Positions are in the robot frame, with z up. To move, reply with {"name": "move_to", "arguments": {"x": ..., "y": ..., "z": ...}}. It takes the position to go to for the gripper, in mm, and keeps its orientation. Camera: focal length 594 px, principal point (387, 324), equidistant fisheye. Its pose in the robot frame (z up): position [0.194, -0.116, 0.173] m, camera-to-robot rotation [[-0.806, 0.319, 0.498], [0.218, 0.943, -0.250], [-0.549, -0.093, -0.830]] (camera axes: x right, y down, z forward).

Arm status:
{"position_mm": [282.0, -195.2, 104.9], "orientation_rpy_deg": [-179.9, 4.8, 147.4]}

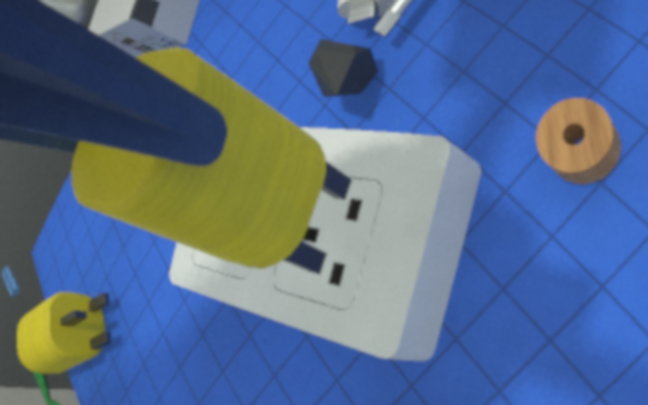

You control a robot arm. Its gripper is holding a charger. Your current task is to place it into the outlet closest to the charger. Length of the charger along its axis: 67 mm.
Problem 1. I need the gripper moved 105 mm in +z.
{"name": "move_to", "arguments": {"x": 282.0, "y": -195.2, "z": 209.9}}
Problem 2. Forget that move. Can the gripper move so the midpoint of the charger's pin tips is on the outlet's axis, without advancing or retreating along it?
{"name": "move_to", "arguments": {"x": 295.9, "y": -202.3, "z": 104.9}}
